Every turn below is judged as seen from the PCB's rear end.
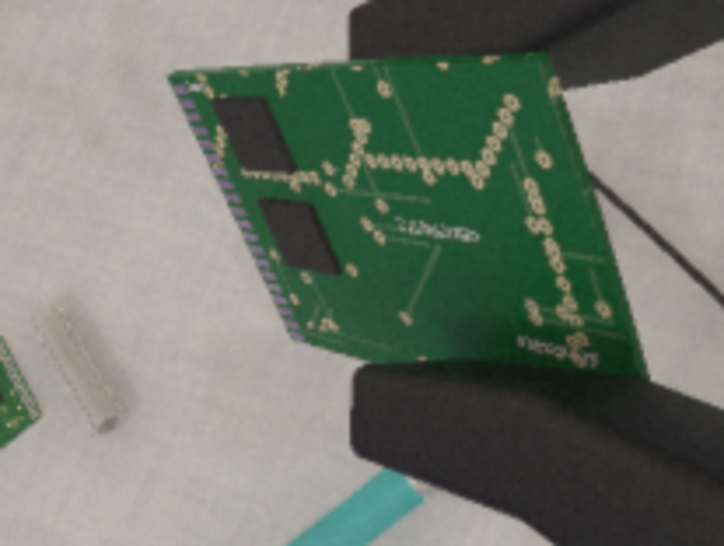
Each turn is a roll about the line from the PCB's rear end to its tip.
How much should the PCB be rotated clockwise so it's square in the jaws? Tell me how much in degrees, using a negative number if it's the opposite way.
32
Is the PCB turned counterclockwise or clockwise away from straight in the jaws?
Counterclockwise
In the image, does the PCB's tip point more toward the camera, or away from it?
Away
